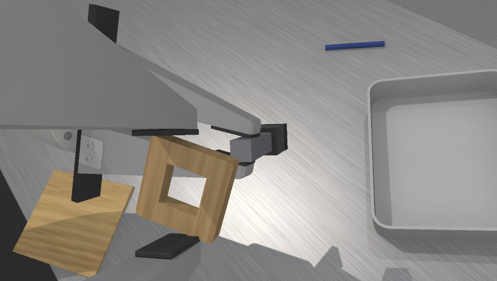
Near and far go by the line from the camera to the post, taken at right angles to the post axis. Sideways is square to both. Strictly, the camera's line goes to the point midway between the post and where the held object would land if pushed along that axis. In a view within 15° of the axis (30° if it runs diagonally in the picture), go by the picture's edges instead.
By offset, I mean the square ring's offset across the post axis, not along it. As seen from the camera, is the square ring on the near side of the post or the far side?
far

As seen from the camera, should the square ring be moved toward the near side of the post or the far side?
near

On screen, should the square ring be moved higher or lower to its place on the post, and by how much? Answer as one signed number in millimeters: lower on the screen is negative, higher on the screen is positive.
+3.6 mm

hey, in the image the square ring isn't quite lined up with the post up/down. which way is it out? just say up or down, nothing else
down

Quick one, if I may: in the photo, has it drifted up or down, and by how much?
Down, 3.6 mm

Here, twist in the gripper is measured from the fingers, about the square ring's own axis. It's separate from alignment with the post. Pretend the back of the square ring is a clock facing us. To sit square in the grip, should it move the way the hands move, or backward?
It should move backward, 19.8°.

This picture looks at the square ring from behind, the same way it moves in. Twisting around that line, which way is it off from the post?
Clockwise.

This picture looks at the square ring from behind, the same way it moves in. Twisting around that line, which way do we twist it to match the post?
Counterclockwise.

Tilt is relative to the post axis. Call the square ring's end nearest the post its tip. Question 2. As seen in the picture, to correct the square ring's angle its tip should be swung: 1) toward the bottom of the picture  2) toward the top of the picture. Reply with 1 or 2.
1

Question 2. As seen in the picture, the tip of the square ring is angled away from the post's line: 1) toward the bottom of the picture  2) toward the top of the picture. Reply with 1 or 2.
2
